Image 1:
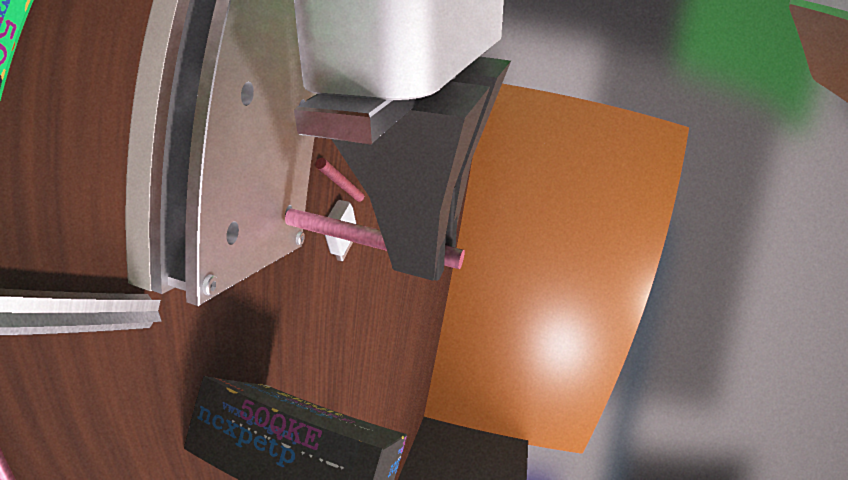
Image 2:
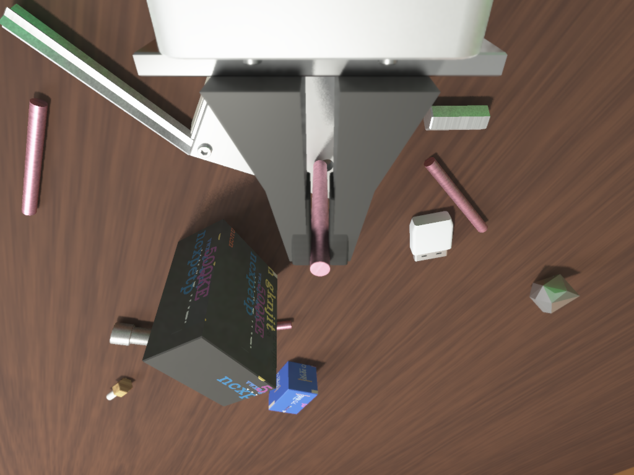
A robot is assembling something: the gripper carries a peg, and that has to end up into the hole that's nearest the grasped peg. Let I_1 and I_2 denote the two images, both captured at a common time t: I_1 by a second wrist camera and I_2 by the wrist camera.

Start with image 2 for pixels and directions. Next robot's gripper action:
Tilt the peg's tail end 9.1° to the right and 9.0° away from the viewer, pivoting on its tip. Move the peg 3.3 mm to the right and 3.1 mm away from the viewer. Then guide it straight in.
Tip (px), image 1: [290, 216]
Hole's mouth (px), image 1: [288, 213]
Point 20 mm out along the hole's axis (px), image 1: [330, 221]
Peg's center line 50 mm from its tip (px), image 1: [395, 243]
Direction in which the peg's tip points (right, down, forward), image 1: [-0.94, -0.22, 0.27]
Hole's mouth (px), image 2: [326, 165]
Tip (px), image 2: [320, 166]
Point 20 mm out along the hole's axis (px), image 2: [334, 188]
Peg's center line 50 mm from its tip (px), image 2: [320, 225]
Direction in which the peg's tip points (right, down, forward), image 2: [0.00, -0.63, 0.77]
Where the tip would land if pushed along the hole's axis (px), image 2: [318, 163]
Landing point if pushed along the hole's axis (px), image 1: [284, 215]
